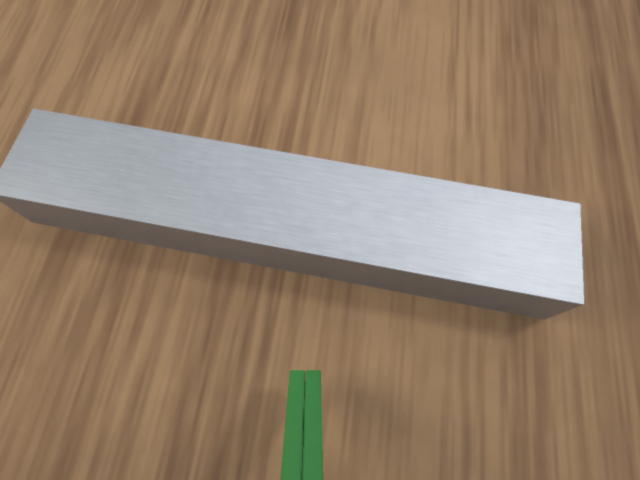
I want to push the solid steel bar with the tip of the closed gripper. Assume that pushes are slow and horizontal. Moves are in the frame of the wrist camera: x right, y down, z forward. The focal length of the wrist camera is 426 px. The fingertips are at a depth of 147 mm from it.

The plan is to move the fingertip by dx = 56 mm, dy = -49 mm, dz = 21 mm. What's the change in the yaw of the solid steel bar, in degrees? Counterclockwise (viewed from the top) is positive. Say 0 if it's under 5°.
11

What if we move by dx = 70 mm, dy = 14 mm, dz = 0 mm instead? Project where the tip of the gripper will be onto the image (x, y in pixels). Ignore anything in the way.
(508, 422)
